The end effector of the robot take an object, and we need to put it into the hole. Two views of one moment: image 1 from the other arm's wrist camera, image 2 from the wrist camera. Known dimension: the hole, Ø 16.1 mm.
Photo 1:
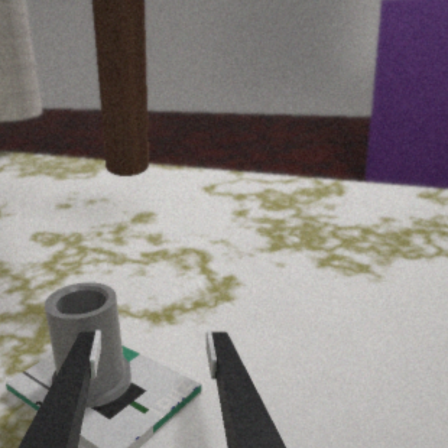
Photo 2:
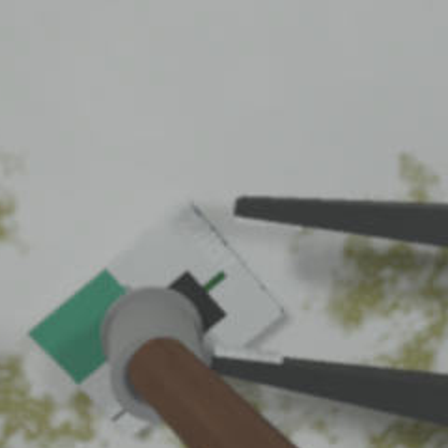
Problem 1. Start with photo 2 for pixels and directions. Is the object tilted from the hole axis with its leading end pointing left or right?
Left

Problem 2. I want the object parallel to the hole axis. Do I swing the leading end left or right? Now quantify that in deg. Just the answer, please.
15° right

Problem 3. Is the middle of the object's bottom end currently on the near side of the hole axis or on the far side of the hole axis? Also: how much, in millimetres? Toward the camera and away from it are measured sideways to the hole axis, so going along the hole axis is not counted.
19.3 mm to the near side

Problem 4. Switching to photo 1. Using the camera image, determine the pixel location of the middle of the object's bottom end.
(127, 165)

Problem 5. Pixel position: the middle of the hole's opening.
(80, 299)

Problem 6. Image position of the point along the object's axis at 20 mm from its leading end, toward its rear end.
(123, 101)

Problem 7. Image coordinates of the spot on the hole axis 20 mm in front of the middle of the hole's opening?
(72, 242)

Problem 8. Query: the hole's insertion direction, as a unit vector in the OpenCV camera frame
[0.07, 0.92, 0.39]

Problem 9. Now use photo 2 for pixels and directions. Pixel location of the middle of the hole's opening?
(159, 378)

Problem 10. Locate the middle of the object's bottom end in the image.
(160, 367)

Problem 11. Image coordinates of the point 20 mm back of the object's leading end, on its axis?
(196, 403)

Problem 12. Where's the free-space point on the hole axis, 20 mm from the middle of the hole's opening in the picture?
(164, 412)

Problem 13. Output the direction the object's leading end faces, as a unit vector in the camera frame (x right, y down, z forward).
[-0.44, -0.27, 0.85]

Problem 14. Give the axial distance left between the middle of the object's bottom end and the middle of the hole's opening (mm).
41.7

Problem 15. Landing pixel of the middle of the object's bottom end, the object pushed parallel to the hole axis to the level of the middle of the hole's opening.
(149, 302)

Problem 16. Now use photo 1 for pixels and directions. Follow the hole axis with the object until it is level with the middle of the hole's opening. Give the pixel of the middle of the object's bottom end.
(139, 288)

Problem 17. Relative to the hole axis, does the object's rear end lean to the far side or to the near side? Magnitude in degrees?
15° to the near side
